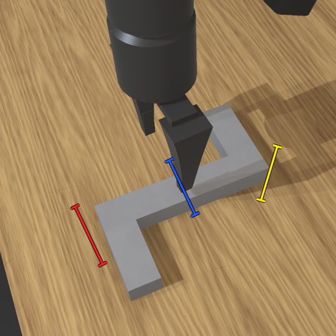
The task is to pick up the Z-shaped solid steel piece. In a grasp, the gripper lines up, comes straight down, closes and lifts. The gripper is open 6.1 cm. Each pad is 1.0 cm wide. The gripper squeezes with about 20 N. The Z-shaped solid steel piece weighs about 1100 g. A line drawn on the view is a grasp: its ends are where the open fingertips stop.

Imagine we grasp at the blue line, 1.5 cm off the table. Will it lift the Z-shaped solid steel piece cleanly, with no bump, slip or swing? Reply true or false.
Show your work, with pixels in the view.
Open fingertips: [169, 160] and [195, 214]
Way in: clear.
The fingers overlap it by 0.4 cm from their tips.
Width at the pads: 2.6 cm
Once gripped, the pads press on it head-on.
Weight: about 1100 g
Center of mass: [184, 192], 0.1 cm horizontally from the middle of where it's gripped
The pads can hold that.
Answer: true
